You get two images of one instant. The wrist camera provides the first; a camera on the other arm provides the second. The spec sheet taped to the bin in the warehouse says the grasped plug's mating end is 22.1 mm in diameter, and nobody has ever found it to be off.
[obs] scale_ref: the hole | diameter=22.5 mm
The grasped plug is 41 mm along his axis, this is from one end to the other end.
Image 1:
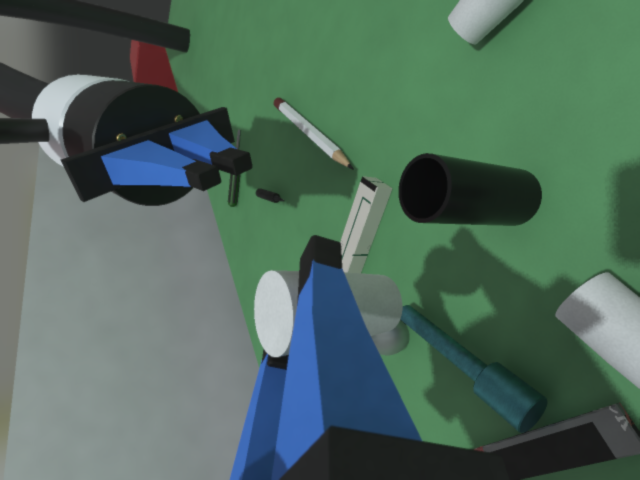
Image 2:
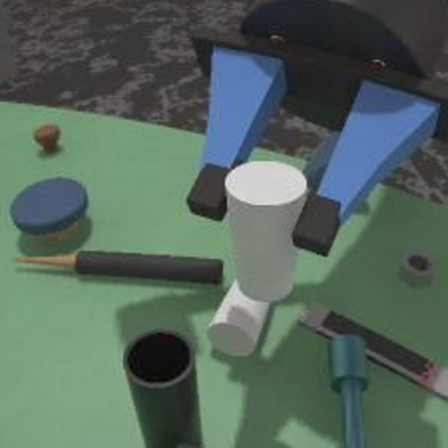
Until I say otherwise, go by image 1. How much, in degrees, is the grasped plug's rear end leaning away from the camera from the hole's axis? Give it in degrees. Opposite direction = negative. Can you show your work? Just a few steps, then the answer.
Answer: If it were straight, the grasped plug would be seen about 49° from end-on
It's seen about 47° from end-on
Its rear end leans 49 - 47 = 2° toward the camera, so its tip points away from the camera
Final answer: -2
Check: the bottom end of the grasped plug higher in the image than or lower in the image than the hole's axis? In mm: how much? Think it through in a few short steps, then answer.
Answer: Tip at [381, 302], hole at [422, 188]
Gap along the axis ≈ 21.6 mm
Pushed straight in, it lands at [426, 297]
Its miss has a component of 109.3 px down in the image
Scale that way ≈ 2.72 px/mm
Offset = 109.3 / 2.72 = 40.2 mm
Final answer: Lower, 40.2 mm
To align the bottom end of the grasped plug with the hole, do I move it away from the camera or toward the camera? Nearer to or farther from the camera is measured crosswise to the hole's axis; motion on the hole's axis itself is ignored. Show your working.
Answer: Image 1: tip at [381, 302], hole at [422, 188]
Image 2: tip at [265, 282], hole at [158, 357]
Let g be the gap along the axis, d the offset away from image 1's camera, and s the offset downward in image 1
s ≈ 40.3 mm
In image 1 it looks 8.2 mm out along the axis: 0.68 g + 0.71 d - 0.14 s = 8.2
In image 2 it looks 19.1 mm out along the axis: 0.61 g - 0.78 d + 0.13 s = 19.1
Solving: g = 21.4 mm, d = -1.0 mm
Final answer: Away
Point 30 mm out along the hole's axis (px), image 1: [358, 182]
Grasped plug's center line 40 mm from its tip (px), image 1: [275, 312]
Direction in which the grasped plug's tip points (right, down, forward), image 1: [0.83, 0.03, 0.56]
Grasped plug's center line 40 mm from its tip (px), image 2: [266, 184]
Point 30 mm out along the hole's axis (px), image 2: [148, 299]
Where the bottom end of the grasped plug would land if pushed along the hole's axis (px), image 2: [262, 323]
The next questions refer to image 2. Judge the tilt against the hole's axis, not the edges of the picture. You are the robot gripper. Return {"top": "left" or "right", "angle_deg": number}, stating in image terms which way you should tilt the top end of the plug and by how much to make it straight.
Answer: {"top": "right", "angle_deg": 2}
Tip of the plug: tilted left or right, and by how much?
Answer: Right by 2°
